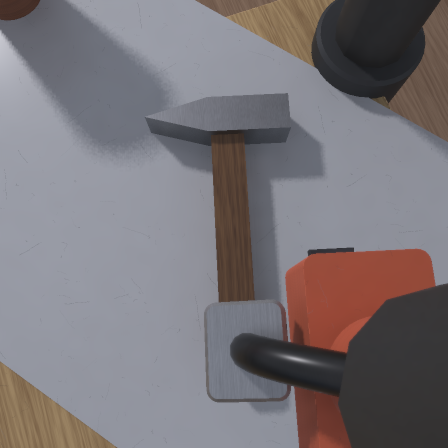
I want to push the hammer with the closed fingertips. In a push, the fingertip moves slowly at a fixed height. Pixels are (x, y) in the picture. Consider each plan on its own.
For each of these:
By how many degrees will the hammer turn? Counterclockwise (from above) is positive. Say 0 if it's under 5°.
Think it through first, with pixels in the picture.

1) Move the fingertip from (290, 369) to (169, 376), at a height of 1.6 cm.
Center of mass: (231, 133)
Looking along the push, its line passes 17.9 cm left of the center of mass.
Pushing on the left turns it clockwise.
Answer: -21

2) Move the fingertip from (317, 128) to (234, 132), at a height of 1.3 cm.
Center of mass: (231, 133)
Looking along the push, its line passes 0.1 cm right of the center of mass.
That leaves almost no lever to turn it.
Answer: 0

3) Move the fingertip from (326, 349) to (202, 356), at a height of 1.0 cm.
Center of mass: (231, 133)
Looking along the push, its line passes 16.8 cm left of the center of mass.
Pushing on the left turns it clockwise.
Answer: -15

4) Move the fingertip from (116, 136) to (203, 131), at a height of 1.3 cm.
Center of mass: (231, 133)
Looking along the push, its line passes 0.3 cm left of the center of mass.
The fingertip meets that side 74° from head-on, so it slides along it, and the force ends up left of the center of mass.
That turns it clockwise.
Answer: -8

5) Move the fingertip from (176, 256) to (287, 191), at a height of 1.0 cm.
Center of mass: (231, 133)
Looking along the push, its line passes 6.2 cm right of the center of mass.
Pushing on the right turns it counterclockwise.
Answer: 48

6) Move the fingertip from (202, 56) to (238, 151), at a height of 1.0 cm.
Center of mass: (231, 133)
Looking along the push, its line passes 0.1 cm left of the center of mass.
That leaves almost no lever to turn it.
Answer: 0

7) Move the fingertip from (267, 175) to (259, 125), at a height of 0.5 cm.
Center of mass: (231, 133)
Looking along the push, its line passes 2.4 cm right of the center of mass.
Pushing on the right turns it counterclockwise.
Answer: 20

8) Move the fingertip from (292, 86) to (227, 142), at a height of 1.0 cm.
Center of mass: (231, 133)
Looking along the push, its line passes 0.2 cm left of the center of mass.
The fingertip meets that side 51° from head-on, so it slides along it, and the force ends up left of the center of mass.
That turns it clockwise.
Answer: -21
